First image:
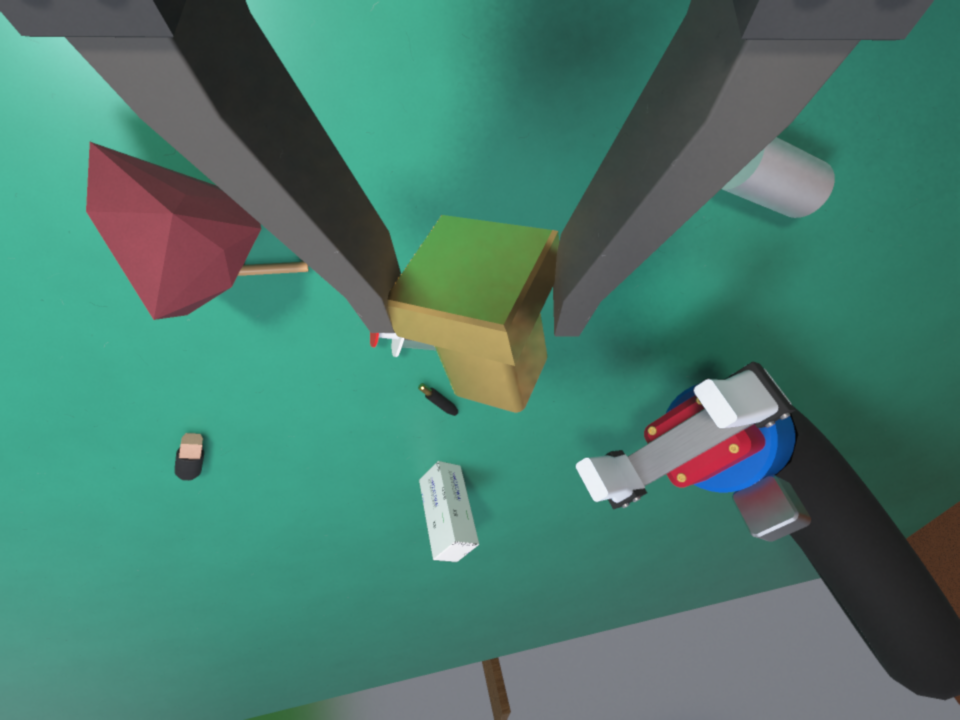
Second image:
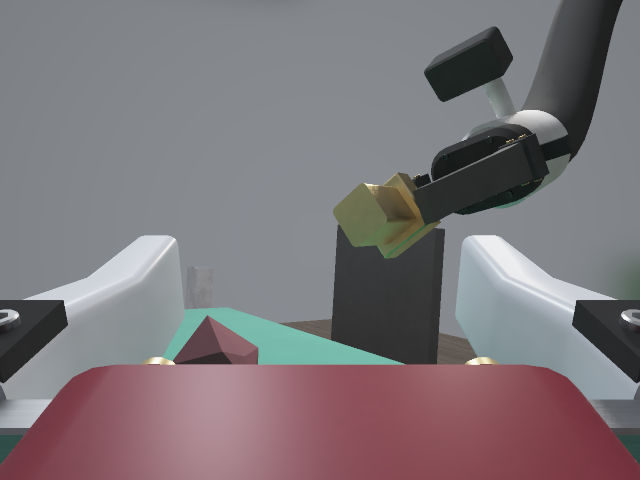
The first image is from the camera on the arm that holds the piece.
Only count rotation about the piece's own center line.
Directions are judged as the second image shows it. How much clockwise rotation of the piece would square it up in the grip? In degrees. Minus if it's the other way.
22.7

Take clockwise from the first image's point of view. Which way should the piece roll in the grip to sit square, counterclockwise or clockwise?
Counterclockwise

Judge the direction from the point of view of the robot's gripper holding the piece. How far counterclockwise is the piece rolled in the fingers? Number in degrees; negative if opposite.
-22.7
